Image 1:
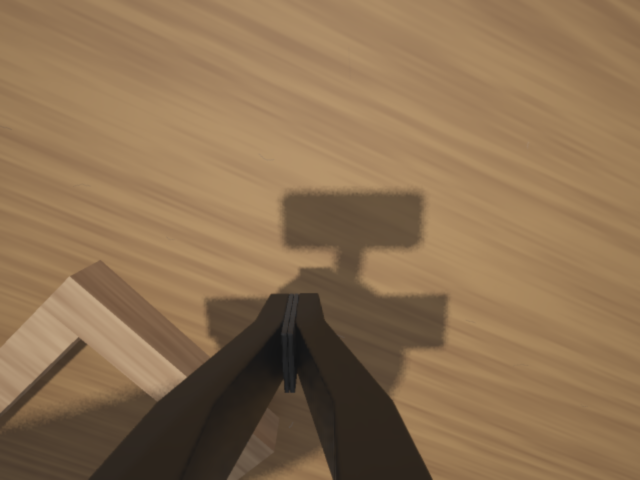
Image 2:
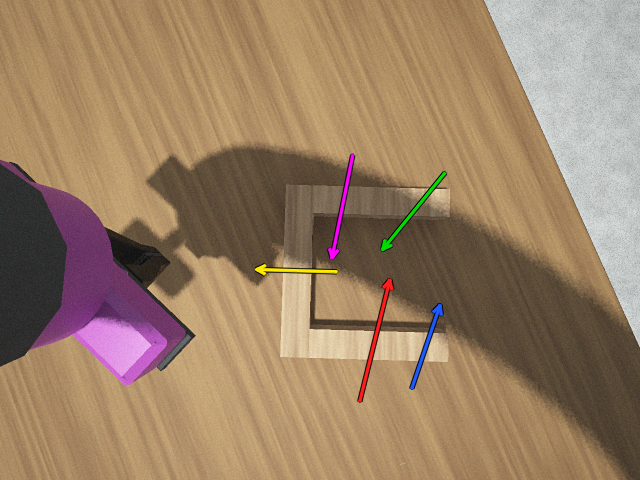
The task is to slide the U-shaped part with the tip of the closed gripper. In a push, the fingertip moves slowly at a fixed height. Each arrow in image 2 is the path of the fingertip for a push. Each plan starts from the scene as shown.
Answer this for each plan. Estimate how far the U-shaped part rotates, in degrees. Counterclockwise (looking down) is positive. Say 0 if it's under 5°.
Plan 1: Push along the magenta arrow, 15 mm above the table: 9
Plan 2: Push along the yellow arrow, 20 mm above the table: 0
